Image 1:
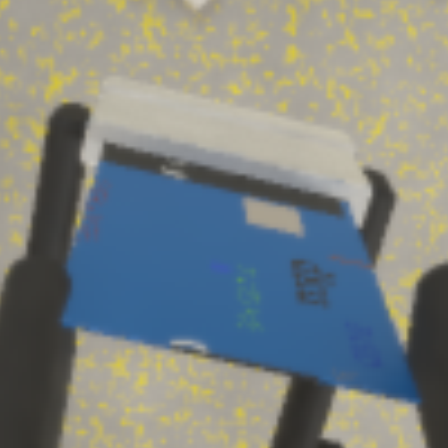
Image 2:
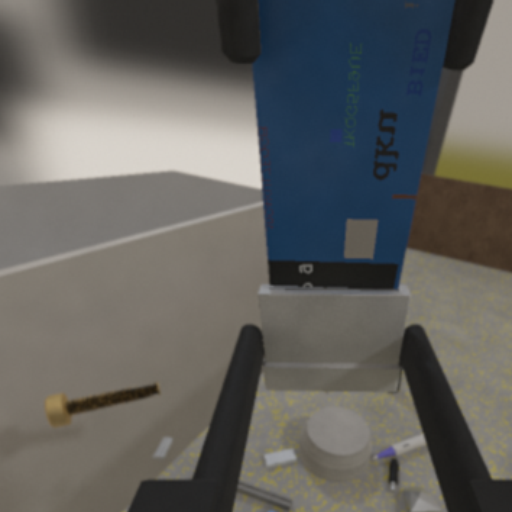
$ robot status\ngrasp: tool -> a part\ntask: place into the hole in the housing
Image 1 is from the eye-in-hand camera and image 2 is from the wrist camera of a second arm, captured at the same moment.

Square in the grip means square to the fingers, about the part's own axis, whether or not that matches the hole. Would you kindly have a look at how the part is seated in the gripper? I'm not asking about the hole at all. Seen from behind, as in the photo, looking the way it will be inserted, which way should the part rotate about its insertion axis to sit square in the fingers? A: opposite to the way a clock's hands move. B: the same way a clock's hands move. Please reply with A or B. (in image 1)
A

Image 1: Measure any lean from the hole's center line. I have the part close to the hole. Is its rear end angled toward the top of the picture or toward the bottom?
Bottom

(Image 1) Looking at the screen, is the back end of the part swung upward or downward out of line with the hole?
downward
